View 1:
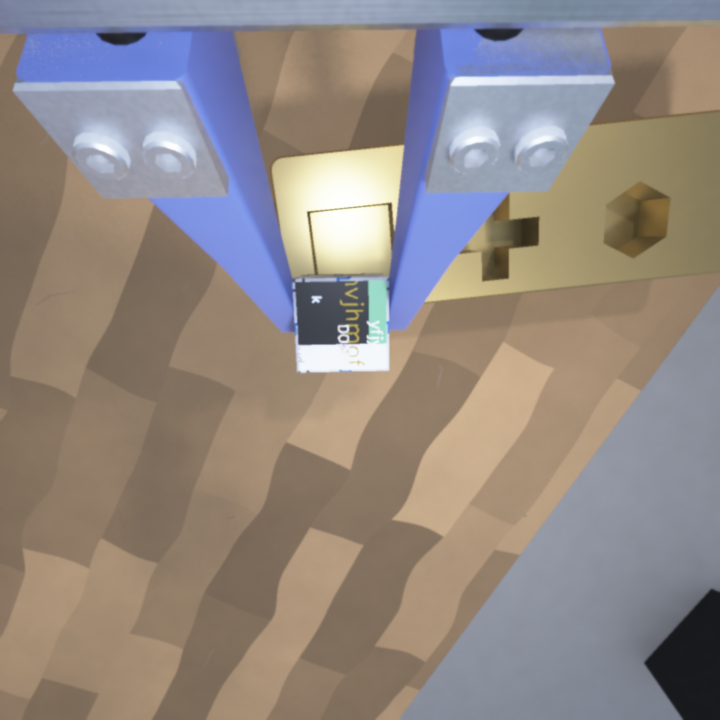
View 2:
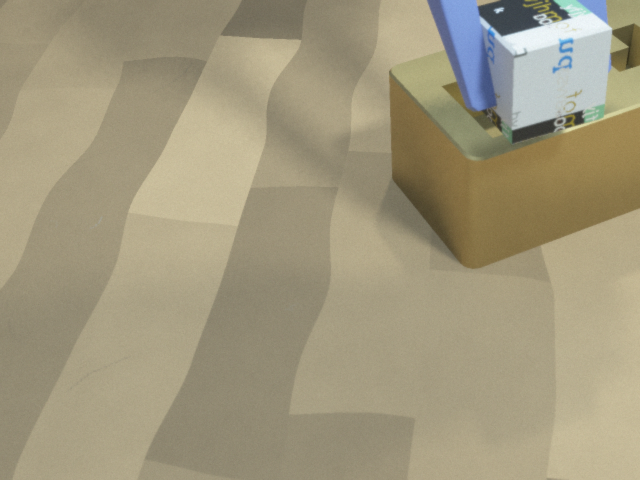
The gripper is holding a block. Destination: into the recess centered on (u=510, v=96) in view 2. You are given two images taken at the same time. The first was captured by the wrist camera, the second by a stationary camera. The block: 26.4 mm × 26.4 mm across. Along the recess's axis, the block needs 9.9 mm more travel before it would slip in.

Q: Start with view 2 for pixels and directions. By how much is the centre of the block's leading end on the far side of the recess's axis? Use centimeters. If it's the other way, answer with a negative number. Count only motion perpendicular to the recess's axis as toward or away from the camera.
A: -1.95

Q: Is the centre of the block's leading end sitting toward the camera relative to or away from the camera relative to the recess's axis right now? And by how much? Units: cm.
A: Toward, 1.95 cm

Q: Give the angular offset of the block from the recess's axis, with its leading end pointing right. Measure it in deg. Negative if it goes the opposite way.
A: 2

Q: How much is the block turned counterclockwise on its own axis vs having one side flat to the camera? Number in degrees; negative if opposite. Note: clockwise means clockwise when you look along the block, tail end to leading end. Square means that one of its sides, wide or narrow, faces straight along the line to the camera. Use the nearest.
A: 29

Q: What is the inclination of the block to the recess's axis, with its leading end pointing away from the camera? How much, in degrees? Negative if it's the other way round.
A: -2

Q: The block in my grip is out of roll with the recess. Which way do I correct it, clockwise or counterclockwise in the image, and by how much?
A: Counterclockwise, by 5°.

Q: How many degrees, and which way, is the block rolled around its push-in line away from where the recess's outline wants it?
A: 5° clockwise.

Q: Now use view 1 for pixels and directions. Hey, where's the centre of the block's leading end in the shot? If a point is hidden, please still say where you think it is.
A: [343, 313]

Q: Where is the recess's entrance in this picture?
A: [353, 250]

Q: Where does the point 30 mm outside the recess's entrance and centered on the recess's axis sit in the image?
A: [355, 255]

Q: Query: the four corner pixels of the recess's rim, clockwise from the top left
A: [306, 211], [392, 202], [398, 288], [317, 296]

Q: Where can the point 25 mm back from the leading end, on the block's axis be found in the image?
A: [342, 325]

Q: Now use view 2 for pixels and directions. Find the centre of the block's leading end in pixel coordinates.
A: [533, 108]

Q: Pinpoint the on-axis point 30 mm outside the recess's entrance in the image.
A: [516, 4]

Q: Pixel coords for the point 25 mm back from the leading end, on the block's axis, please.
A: [537, 24]

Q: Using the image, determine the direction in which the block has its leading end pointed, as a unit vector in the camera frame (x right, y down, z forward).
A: [0.10, 0.76, 0.64]

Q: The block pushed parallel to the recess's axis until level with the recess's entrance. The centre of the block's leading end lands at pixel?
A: [530, 138]

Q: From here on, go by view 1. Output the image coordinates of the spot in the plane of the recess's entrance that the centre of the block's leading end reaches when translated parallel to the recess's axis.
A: [344, 308]
